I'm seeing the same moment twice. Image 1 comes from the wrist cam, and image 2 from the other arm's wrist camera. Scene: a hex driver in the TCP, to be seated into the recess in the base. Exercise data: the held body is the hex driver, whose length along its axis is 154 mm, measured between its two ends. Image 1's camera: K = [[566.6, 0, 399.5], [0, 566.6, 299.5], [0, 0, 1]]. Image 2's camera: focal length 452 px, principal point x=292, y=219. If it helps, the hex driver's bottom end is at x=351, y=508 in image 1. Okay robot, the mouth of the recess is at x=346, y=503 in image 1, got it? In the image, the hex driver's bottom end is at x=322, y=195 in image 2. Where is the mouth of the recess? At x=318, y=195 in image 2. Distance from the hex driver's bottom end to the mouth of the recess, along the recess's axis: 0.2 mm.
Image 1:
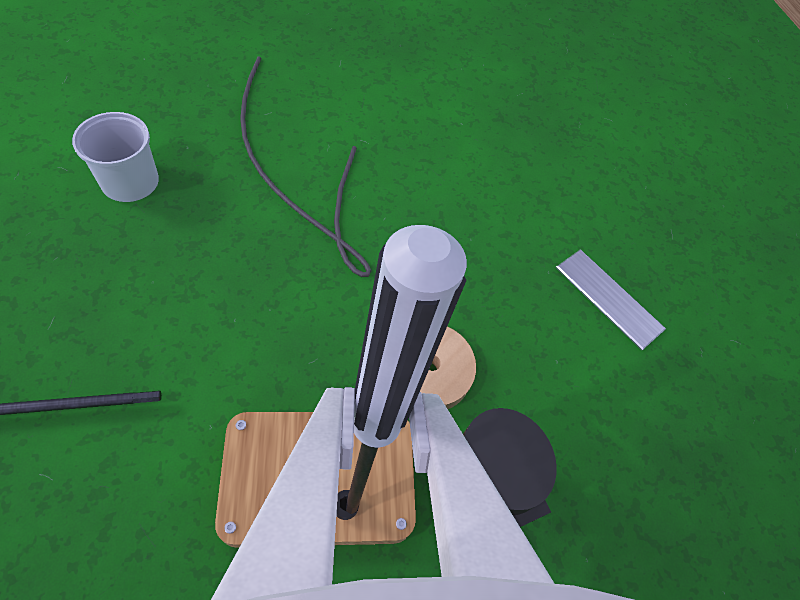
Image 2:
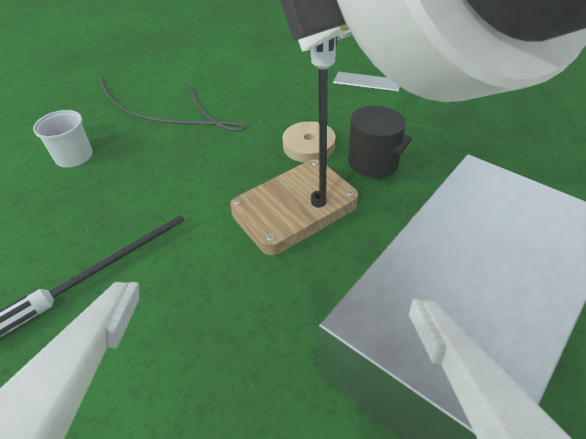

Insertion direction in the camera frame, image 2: [0.04, 0.68, 0.73]

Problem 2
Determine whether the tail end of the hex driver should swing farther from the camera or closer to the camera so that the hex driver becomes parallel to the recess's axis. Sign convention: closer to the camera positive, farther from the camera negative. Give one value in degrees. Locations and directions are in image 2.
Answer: 3

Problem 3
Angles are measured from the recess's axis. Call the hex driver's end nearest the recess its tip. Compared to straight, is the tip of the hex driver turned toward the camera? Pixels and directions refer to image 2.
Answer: Yes
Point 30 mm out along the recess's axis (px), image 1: x=349, y=485

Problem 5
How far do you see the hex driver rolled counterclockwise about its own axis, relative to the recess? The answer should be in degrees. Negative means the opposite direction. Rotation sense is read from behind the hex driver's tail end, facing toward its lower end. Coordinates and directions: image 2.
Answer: -3

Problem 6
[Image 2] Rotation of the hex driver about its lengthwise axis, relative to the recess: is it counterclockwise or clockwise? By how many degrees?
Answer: Clockwise, 3°
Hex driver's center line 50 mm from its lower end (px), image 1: x=363, y=468
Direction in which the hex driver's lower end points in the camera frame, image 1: [-0.14, 0.54, 0.83]
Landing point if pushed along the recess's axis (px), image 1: x=351, y=508
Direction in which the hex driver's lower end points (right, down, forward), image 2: [0.04, 0.72, 0.70]
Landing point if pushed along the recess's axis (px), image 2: x=322, y=196

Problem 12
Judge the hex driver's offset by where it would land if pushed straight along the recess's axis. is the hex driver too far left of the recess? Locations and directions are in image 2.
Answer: no

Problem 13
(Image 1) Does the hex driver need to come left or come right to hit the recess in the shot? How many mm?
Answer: Left, 2.0 mm

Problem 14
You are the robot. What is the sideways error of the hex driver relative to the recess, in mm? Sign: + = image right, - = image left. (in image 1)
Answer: +2.0 mm
